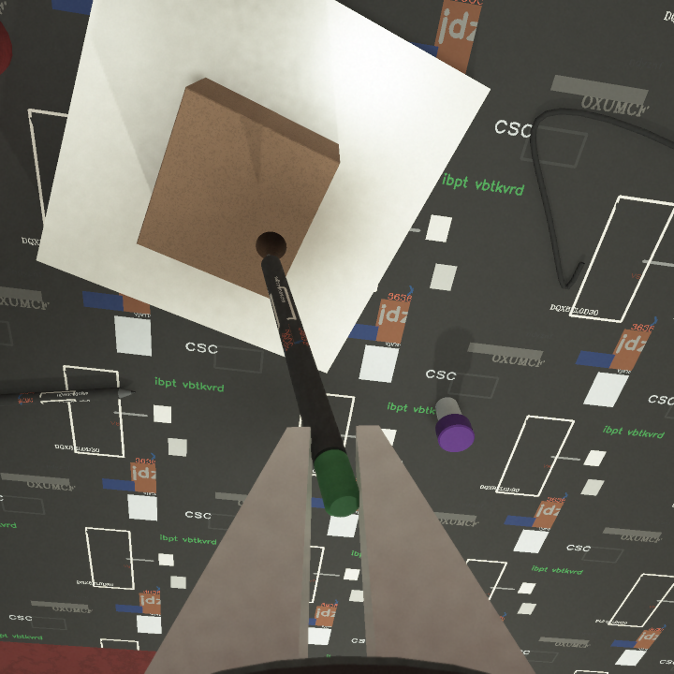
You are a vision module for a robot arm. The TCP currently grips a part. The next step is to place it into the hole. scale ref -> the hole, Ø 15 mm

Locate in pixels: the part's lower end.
(268, 254)
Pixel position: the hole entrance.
(271, 246)
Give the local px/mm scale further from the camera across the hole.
1.9
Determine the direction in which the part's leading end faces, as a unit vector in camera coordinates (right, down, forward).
[-0.23, -0.50, 0.84]
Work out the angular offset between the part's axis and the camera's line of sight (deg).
23.3
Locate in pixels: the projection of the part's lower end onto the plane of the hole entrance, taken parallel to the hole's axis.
(270, 243)
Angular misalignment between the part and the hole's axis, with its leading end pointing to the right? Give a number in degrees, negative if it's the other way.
-11.9
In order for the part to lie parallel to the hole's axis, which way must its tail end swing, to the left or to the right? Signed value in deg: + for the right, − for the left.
-11.9
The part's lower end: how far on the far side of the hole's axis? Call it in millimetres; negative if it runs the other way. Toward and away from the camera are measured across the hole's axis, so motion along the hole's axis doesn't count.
-1.3
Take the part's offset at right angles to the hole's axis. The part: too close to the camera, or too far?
Too close
